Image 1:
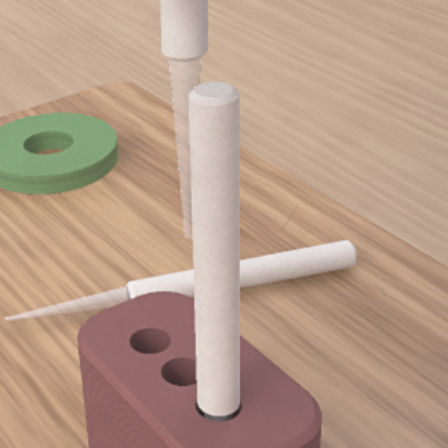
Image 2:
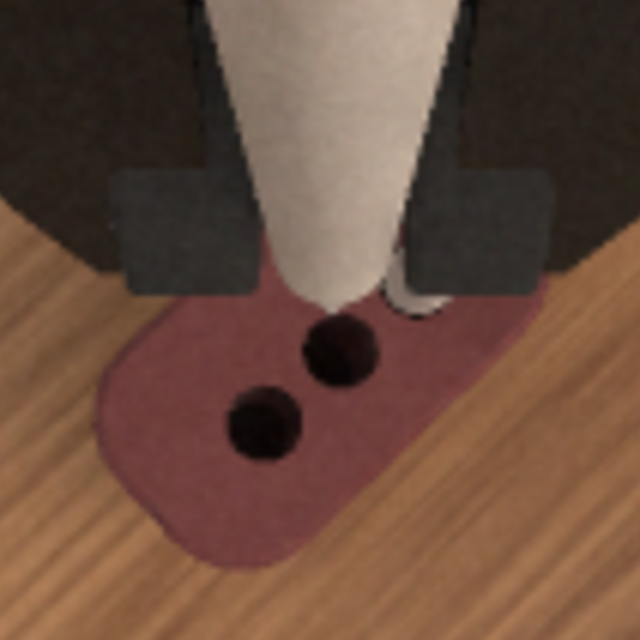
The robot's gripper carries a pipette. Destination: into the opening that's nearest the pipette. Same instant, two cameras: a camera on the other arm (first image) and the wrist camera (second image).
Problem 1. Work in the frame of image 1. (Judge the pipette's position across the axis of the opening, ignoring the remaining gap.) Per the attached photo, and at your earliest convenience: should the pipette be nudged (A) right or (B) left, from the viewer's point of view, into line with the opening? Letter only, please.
B

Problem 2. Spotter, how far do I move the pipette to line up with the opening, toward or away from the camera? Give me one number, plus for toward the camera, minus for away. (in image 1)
+3 mm

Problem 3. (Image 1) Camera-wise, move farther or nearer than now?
Nearer

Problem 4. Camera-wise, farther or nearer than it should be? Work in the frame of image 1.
Farther

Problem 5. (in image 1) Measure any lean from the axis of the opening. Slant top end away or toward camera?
toward

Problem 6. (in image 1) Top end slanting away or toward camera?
away
